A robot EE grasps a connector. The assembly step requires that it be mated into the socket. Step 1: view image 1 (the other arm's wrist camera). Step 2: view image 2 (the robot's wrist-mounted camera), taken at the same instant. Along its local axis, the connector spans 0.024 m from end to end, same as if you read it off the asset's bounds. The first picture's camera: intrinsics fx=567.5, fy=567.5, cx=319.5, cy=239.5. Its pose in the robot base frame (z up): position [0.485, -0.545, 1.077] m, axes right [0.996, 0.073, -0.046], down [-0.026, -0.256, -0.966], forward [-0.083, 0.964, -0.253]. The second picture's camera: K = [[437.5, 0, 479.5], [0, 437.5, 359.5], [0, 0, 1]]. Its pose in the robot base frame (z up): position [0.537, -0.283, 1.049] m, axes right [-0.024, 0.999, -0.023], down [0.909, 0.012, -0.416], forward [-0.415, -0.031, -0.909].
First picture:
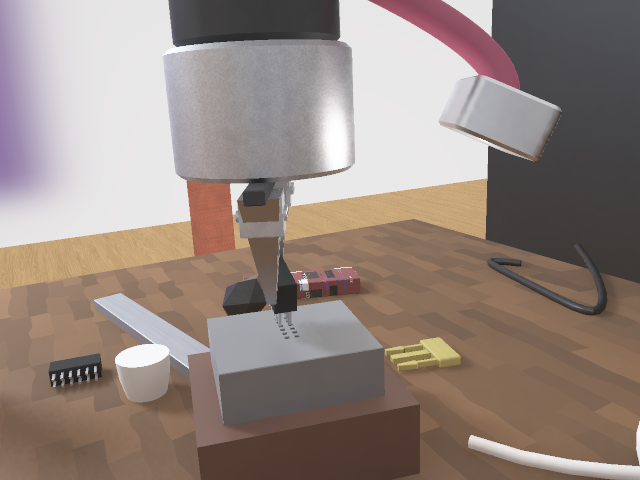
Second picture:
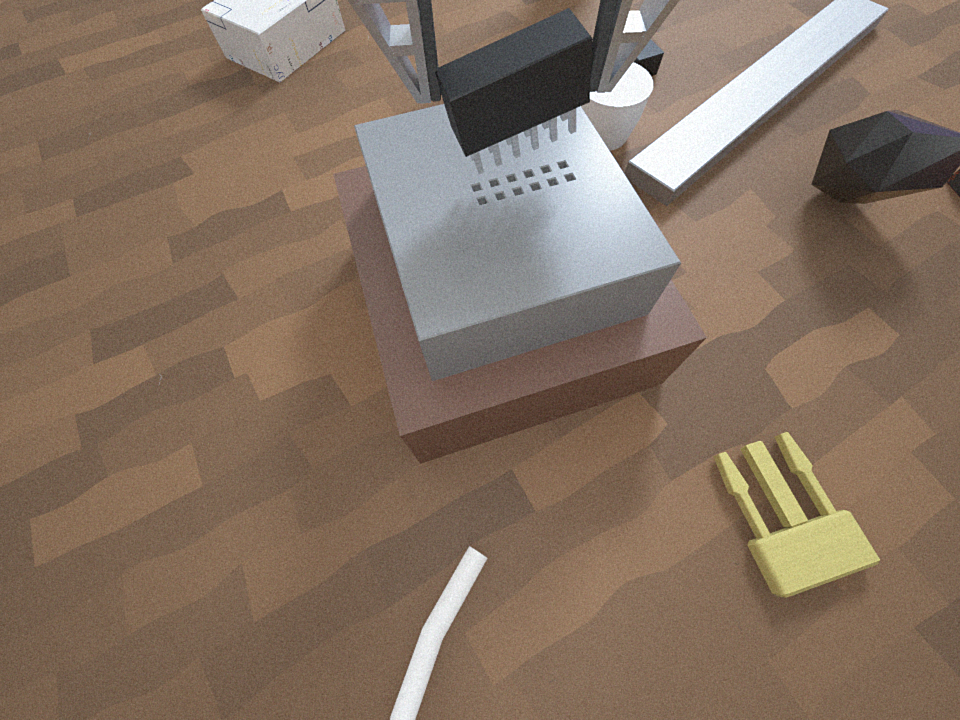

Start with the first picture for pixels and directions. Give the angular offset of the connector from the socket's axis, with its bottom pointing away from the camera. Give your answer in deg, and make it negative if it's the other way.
+10
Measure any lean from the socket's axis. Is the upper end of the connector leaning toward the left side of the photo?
No
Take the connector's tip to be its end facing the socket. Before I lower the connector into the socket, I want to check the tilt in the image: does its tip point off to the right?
No
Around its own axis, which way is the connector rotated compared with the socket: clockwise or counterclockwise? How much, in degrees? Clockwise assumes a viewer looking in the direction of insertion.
counterclockwise, 1°
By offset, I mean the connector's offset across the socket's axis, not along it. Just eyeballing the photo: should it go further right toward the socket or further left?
It should go further right.
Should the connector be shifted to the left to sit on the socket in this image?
No
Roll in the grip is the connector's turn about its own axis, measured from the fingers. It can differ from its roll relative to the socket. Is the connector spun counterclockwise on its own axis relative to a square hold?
yes
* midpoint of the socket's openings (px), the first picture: [286, 327]
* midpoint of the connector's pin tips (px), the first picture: [278, 311]
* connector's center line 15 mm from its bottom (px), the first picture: [278, 285]
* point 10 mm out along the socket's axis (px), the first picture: [285, 309]
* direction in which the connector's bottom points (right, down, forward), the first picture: [-0.01, 0.91, 0.42]
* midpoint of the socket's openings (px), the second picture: [523, 182]
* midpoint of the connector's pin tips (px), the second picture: [522, 144]
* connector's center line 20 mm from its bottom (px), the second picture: [512, 71]
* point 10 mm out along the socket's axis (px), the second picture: [525, 151]
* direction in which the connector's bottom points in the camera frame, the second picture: [0.19, 0.35, 0.92]
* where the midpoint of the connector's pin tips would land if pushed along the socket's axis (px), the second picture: [520, 172]
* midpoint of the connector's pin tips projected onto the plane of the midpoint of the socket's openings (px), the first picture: [280, 327]
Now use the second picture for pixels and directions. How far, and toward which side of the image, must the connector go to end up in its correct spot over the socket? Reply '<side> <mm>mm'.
right 1.0mm
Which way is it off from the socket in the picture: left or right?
Left
